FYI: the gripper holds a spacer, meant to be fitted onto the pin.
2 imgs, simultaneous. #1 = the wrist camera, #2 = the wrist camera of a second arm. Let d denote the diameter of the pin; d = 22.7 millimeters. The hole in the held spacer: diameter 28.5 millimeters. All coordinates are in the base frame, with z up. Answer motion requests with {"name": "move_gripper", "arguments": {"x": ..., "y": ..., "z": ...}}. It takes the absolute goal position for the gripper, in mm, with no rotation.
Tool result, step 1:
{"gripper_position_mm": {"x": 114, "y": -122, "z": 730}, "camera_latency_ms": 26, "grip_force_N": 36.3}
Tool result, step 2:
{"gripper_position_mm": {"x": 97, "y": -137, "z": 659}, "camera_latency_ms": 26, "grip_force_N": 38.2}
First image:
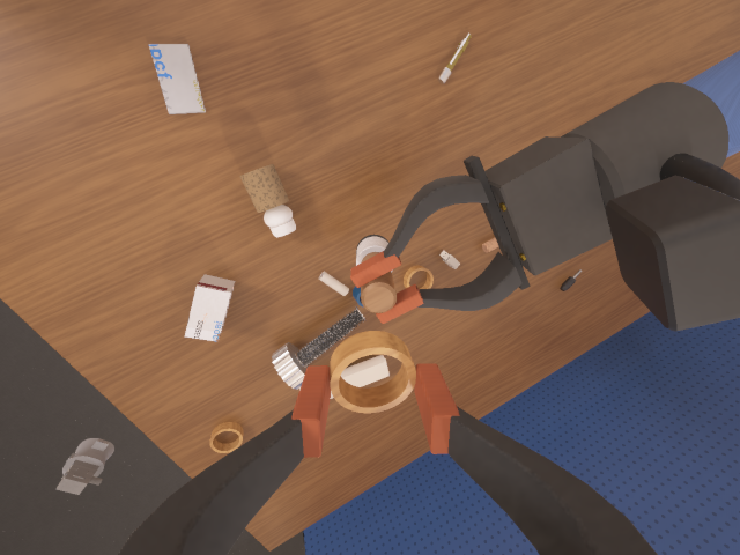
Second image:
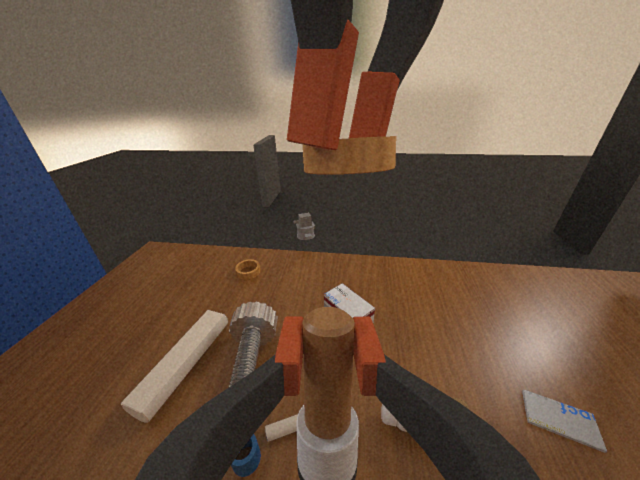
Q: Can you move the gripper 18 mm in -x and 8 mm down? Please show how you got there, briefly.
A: Now at {"x": 97, "y": -137, "z": 659}
Move by {"x": -18, "y": 0, "z": -8}
x: 97 - 18 = 79
y: -137 + 0 = -137
z: 659 - 8 = 651
Answer: {"name": "move_gripper", "arguments": {"x": 79, "y": -137, "z": 651}}
